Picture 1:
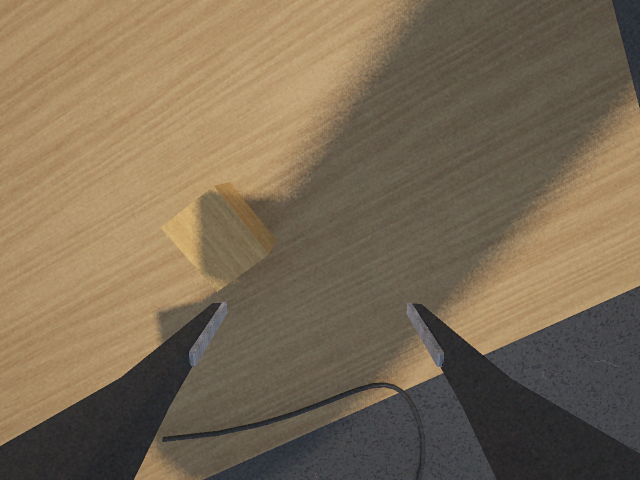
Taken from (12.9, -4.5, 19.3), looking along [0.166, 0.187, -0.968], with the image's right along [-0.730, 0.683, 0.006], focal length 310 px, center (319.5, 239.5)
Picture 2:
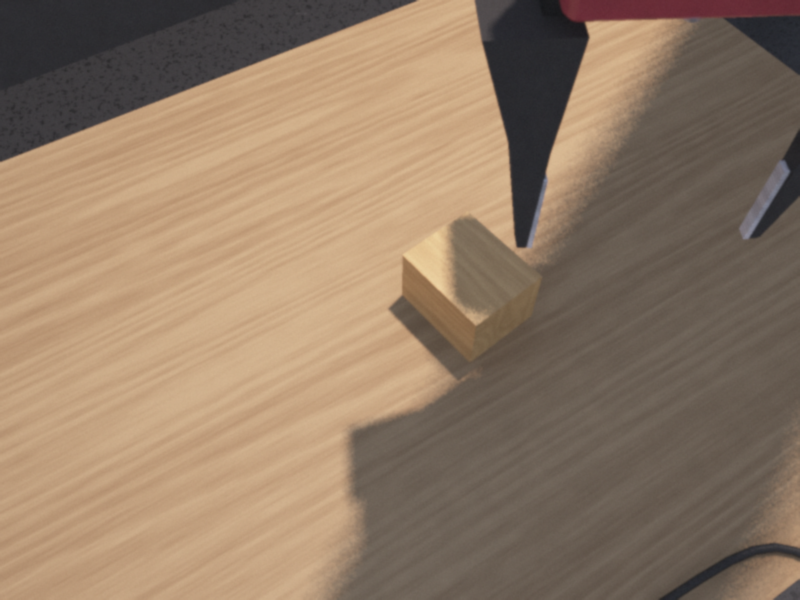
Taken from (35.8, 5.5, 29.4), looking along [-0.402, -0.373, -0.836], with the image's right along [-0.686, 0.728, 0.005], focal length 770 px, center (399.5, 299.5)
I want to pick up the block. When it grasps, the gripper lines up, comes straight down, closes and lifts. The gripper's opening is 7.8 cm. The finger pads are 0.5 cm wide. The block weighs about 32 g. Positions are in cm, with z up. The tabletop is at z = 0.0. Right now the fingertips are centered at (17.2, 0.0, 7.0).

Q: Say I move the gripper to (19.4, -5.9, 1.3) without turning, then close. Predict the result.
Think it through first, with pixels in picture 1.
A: Open fingertips: (156, 219) and (288, 220)
Their height above the table: 1.3 cm
Way in: clear.
The fingers overlap it by 1.8 cm from their tips.
Width at the pads: 4.6 cm
Once gripped, the pads press on it about 15° from head-on.
Weight: about 32 g
Center of mass: (223, 234), 1.0 cm horizontally from the middle of where it's gripped
The pads can hold that.
Answer: It's held firmly, and lifts cleanly.

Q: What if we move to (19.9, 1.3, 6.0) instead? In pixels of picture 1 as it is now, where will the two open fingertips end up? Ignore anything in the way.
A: (215, 350) and (374, 350)

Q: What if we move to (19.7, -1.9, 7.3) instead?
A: (153, 318) and (335, 318)

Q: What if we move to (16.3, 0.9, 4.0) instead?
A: (267, 281) and (414, 282)

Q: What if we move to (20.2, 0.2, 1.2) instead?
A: (224, 297) and (347, 298)

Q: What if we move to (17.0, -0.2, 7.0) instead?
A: (228, 302) and (408, 303)

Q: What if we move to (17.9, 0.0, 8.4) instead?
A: (205, 334) and (402, 335)

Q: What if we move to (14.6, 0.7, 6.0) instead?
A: (283, 273) and (453, 273)
